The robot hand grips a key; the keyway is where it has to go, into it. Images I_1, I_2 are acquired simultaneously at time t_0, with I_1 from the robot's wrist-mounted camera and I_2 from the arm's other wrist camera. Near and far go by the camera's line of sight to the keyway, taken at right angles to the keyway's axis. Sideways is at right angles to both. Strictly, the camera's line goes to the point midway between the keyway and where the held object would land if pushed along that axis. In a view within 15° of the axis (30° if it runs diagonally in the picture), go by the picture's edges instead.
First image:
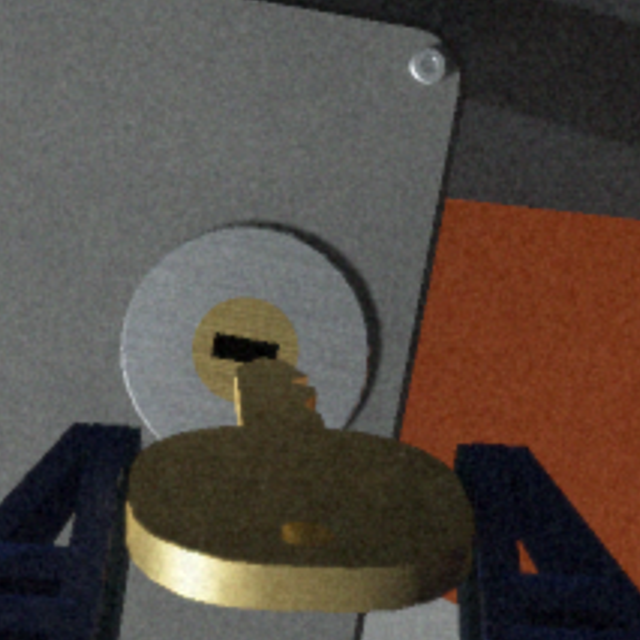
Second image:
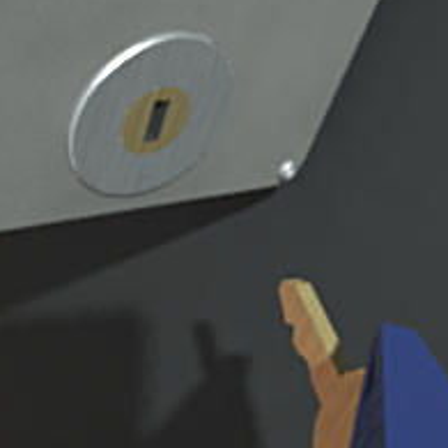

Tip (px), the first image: x=271, y=370
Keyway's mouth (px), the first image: x=245, y=350
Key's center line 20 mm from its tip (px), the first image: x=285, y=446
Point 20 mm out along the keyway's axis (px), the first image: x=242, y=364
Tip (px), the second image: x=287, y=284
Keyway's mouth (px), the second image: x=156, y=121
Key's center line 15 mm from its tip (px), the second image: x=326, y=365
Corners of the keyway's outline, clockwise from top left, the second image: x=154, y=100, x=170, y=99, x=157, y=141, x=141, y=142
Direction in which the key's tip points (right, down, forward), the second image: [-0.37, -0.80, 0.47]
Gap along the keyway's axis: 37 mm
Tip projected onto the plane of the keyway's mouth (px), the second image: x=158, y=135
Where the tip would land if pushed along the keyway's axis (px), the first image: x=270, y=343
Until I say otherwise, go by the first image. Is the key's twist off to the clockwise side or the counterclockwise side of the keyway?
counterclockwise
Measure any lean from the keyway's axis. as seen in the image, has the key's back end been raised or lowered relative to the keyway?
it's been lowered.
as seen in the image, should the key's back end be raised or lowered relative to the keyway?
it should be raised.
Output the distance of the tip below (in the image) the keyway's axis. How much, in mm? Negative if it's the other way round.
-1
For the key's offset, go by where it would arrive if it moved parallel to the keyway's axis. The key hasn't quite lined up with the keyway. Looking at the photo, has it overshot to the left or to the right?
It has overshot to the right.
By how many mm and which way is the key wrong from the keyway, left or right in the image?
3 mm right
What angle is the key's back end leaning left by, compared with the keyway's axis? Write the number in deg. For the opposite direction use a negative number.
-3
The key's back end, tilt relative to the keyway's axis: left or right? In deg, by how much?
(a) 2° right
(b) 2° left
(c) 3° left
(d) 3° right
d
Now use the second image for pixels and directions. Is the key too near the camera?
No
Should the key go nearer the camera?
Yes
